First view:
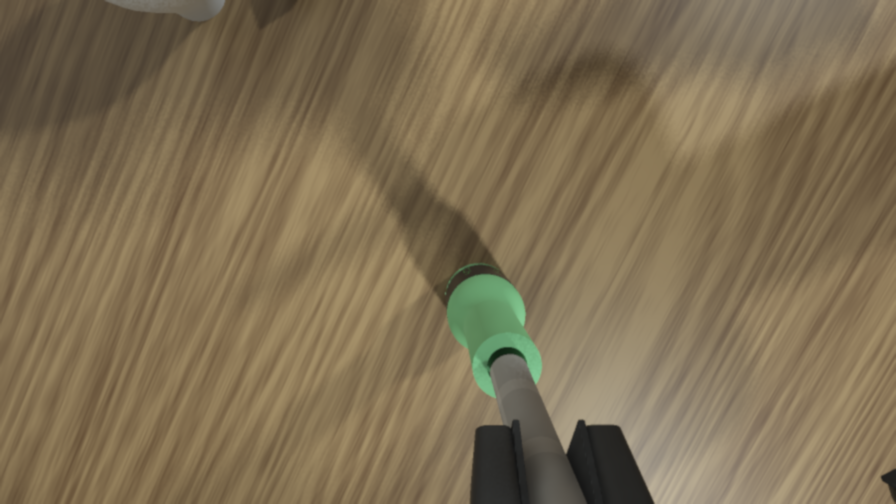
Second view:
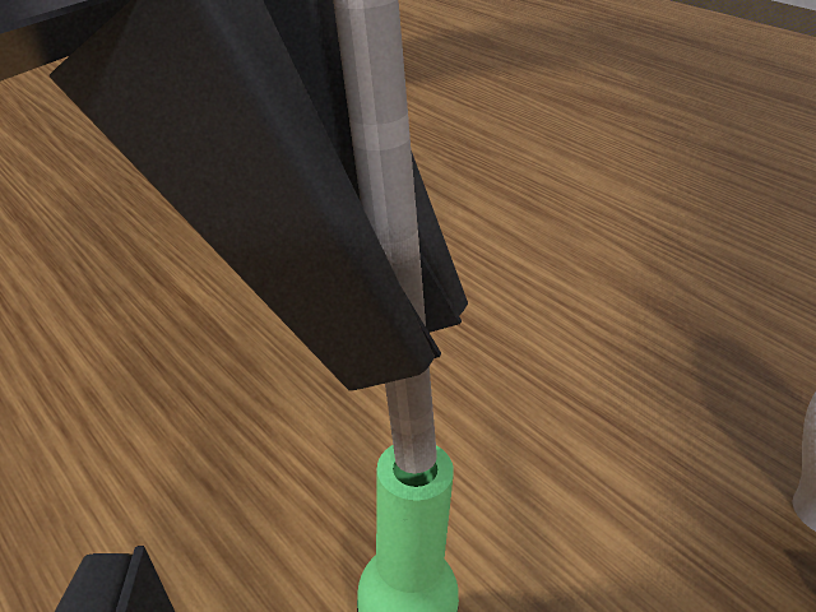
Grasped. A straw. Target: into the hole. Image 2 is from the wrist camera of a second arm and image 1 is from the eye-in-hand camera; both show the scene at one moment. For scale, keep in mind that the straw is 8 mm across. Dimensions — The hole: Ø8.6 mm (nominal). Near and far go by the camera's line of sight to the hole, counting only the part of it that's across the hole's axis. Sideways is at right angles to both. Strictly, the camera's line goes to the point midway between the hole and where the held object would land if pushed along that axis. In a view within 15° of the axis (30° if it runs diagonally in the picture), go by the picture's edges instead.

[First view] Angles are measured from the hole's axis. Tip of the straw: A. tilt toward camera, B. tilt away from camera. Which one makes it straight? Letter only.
B
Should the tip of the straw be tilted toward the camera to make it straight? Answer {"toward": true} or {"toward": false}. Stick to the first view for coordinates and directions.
{"toward": false}
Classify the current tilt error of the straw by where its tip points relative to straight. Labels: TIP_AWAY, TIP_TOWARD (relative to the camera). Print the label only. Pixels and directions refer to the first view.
TIP_TOWARD
